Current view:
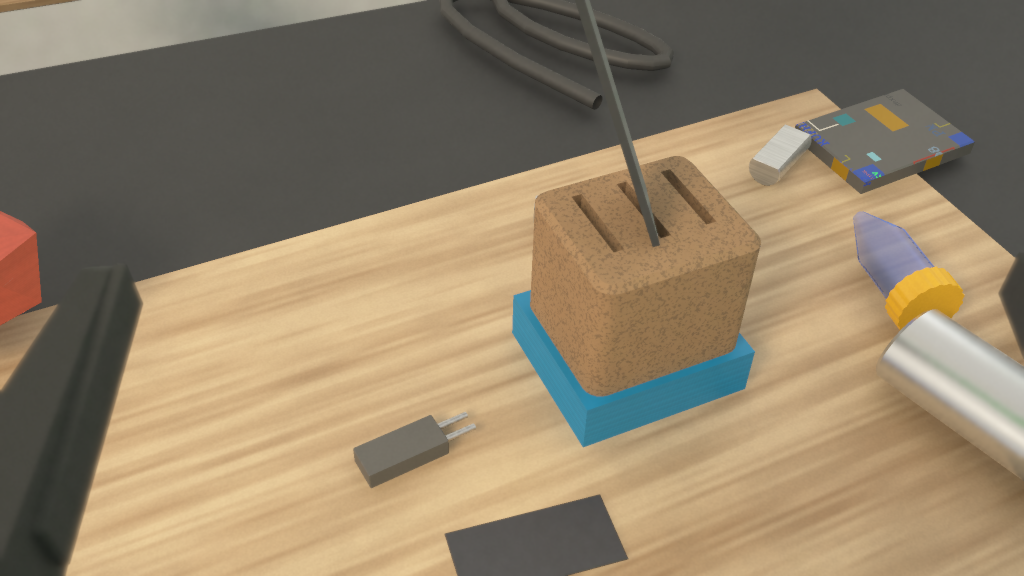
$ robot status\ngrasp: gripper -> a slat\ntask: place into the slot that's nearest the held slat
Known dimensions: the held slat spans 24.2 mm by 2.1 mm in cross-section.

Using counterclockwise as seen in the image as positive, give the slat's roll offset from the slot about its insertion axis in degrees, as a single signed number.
-20
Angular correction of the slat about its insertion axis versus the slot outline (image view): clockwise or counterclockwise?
counterclockwise
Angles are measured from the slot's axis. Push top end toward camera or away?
away
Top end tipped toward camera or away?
toward
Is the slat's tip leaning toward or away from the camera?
It's leaning away from the camera.
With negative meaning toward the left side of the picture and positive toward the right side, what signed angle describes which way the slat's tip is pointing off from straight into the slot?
+18°
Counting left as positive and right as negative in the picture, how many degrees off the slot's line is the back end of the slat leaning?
18°
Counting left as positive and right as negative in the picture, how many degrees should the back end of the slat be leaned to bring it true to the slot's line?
-18°
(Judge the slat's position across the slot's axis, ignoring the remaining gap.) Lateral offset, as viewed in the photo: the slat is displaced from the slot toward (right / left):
Right
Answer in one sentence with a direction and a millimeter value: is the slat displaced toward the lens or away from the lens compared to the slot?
It is displaced 3.9 mm toward the lens.
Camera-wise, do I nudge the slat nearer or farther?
farther
